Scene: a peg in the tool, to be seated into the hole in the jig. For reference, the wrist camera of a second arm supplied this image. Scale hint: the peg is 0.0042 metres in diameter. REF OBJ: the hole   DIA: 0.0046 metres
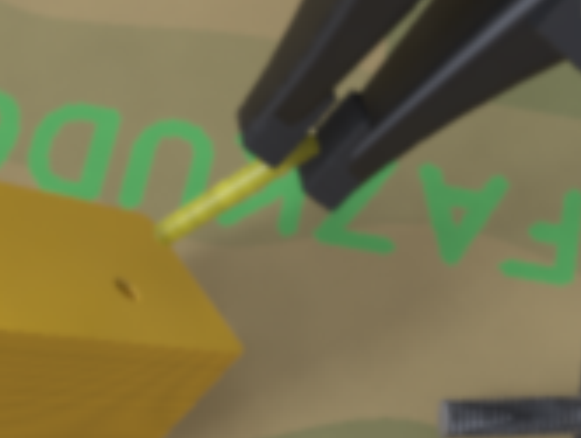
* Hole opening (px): x=126, y=288
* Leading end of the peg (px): x=161, y=236
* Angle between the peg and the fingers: 16.7°
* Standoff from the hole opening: 10.0 mm
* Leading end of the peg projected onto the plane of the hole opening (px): x=125, y=279
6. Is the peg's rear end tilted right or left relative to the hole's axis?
Right
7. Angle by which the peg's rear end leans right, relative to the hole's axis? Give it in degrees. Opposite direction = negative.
+15.8
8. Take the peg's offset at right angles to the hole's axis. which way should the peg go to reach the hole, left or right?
right
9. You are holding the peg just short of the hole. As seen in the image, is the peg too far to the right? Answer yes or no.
No
